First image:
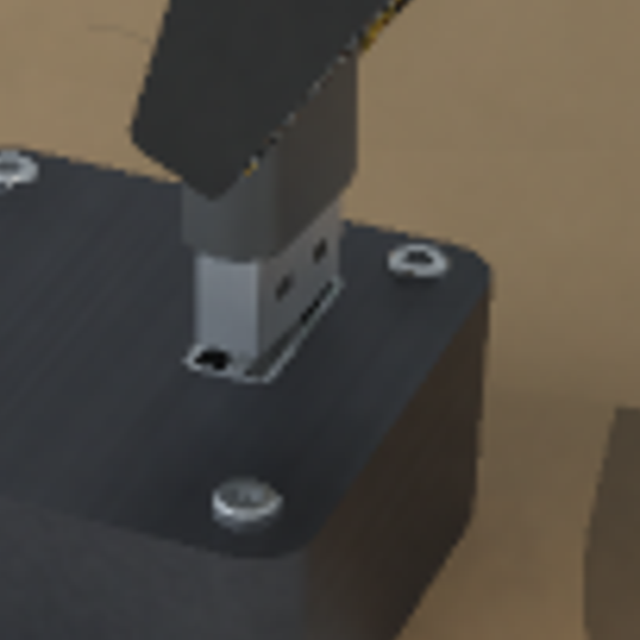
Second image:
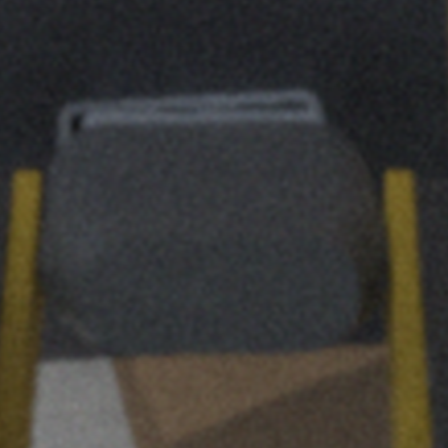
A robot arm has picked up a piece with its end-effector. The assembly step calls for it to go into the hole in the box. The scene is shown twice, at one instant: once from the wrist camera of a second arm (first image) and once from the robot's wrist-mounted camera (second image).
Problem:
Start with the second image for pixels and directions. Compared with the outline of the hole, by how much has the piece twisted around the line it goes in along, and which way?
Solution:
Clockwise, 3.0°.
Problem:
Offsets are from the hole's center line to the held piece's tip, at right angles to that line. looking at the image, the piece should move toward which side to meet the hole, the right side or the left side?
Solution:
the left side
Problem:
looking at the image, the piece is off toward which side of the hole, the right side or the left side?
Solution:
the right side
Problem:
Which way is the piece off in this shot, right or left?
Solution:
It's off to the right.
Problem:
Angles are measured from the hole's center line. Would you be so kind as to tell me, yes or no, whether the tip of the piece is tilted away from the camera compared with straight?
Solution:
Yes
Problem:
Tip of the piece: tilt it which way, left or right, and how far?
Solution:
2.2° to the right
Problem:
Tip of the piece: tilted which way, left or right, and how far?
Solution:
2.2° to the left
